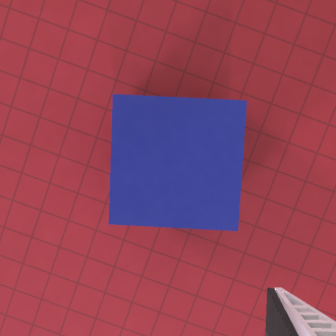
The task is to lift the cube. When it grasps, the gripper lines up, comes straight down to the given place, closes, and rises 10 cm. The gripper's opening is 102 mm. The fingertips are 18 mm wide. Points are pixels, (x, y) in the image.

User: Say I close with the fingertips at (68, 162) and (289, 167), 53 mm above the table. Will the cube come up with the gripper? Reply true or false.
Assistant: true
